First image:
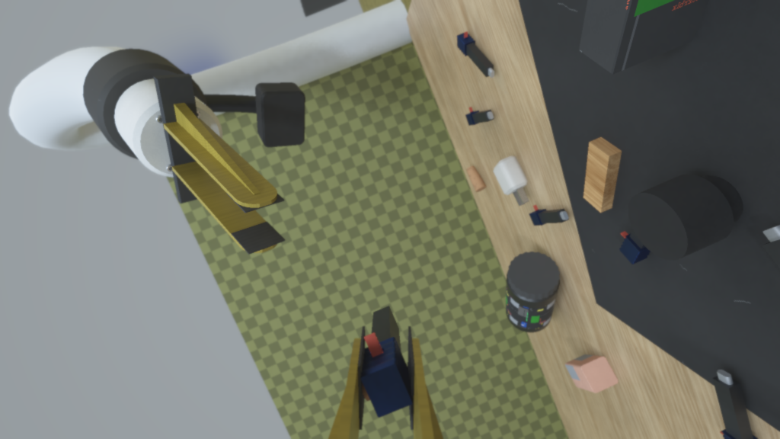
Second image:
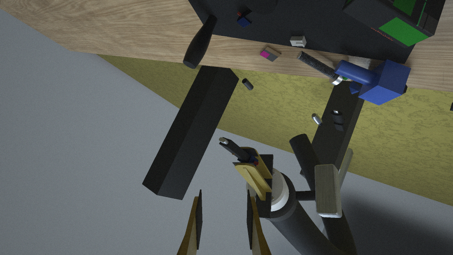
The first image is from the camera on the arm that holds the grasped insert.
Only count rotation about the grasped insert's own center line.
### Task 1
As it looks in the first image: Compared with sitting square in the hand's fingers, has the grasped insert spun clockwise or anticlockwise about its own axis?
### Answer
anticlockwise

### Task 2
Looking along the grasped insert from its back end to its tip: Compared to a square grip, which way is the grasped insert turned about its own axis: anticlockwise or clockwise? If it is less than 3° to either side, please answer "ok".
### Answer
anticlockwise

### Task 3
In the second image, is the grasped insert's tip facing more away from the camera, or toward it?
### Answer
toward
